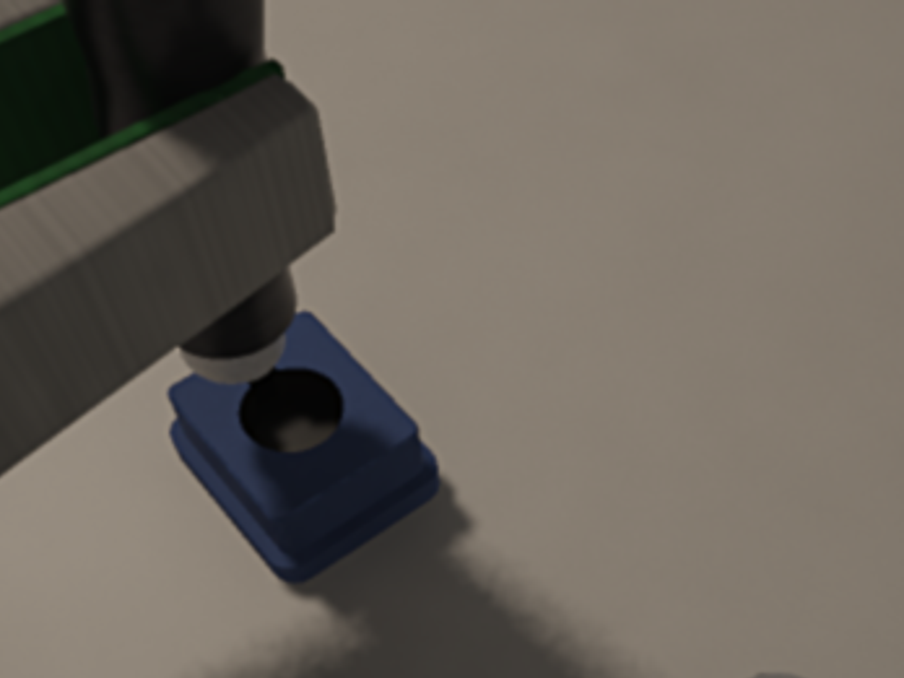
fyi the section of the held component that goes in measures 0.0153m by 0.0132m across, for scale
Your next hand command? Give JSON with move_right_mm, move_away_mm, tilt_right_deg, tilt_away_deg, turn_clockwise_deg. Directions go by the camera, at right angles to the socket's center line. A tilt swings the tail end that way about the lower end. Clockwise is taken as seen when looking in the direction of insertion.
{"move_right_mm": 4.7, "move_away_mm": -2.5, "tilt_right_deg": -5, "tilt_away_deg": 5, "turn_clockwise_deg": 0}
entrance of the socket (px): (291, 408)
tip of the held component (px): (232, 342)
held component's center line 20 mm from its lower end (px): (210, 227)
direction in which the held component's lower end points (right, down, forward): [-0.12, 0.39, 0.91]
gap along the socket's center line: 12.4 mm
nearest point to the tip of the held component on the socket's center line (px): (273, 347)
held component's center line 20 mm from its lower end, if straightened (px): (190, 218)
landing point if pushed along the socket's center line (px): (253, 403)
